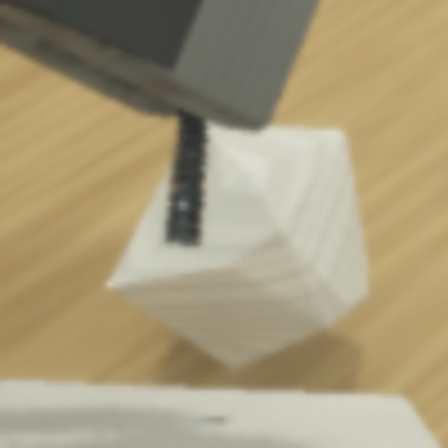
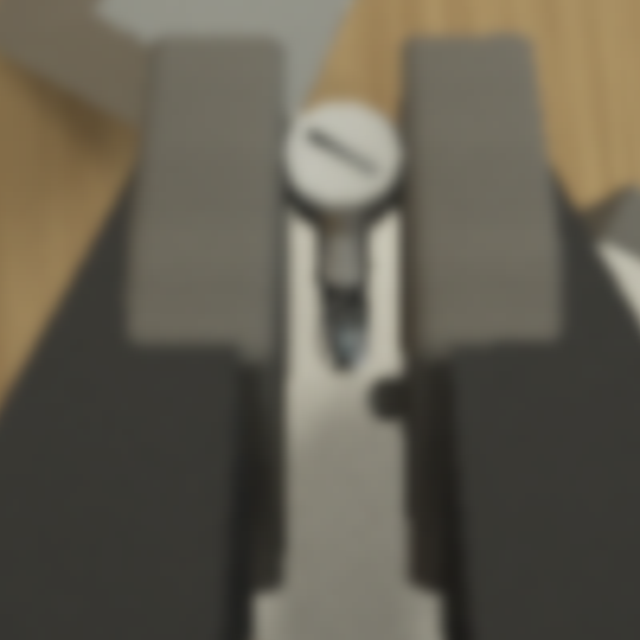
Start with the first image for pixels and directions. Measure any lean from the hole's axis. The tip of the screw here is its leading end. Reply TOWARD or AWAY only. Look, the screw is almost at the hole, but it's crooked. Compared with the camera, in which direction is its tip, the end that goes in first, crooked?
AWAY
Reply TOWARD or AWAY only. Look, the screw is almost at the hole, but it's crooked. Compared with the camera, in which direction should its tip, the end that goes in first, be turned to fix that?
TOWARD
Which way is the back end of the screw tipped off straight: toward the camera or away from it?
The back end is tipped toward the camera.
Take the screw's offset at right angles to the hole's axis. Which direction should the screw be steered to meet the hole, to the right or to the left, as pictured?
It should be steered to the right.
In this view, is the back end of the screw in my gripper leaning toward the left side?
No
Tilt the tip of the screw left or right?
Right
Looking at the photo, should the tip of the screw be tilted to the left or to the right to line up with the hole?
To the right.
